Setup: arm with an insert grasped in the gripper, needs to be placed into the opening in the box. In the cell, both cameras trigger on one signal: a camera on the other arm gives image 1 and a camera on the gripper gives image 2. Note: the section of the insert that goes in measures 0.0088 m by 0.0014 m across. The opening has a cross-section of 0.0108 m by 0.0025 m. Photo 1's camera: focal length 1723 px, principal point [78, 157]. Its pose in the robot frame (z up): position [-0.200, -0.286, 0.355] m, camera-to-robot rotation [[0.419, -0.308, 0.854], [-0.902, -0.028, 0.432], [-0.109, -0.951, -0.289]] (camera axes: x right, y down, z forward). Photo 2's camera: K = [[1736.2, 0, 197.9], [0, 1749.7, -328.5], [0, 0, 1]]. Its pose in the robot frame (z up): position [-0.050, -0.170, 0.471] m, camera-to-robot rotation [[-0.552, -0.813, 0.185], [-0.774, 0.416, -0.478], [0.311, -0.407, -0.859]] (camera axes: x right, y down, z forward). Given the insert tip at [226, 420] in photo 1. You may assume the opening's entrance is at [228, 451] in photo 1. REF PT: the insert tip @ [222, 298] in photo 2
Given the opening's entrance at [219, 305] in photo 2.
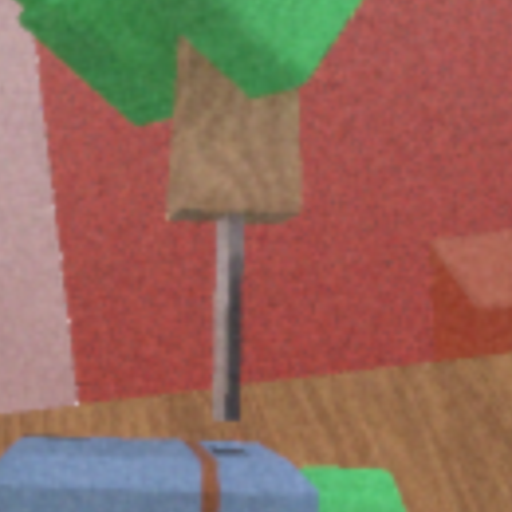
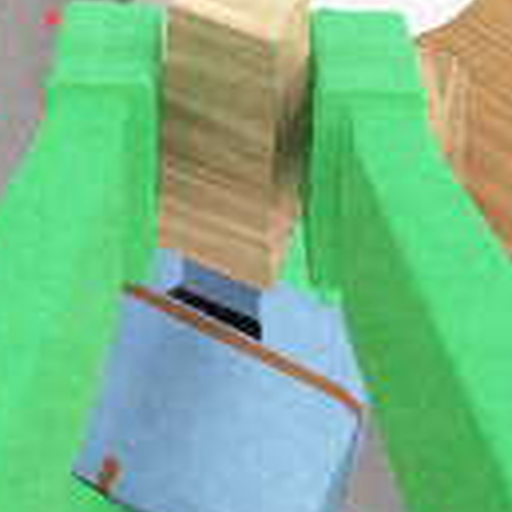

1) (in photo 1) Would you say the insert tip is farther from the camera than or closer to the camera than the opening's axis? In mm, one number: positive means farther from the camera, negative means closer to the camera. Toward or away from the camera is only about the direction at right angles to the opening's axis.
0
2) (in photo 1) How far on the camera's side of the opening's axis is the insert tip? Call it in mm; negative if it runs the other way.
0
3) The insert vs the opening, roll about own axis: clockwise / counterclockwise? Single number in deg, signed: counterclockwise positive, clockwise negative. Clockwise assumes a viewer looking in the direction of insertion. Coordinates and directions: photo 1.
3
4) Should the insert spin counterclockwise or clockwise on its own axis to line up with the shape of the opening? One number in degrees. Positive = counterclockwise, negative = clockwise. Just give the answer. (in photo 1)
-3
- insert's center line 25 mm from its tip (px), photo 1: [232, 141]
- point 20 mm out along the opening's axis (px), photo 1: [233, 226]
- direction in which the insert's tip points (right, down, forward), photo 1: [-0.03, 0.99, -0.12]
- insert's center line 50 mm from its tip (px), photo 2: [236, 45]
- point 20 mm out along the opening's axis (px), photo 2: [223, 218]
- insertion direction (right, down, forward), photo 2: [-0.01, 0.69, 0.72]
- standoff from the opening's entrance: 3 mm
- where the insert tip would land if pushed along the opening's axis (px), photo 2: [221, 309]
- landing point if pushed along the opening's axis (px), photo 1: [225, 451]
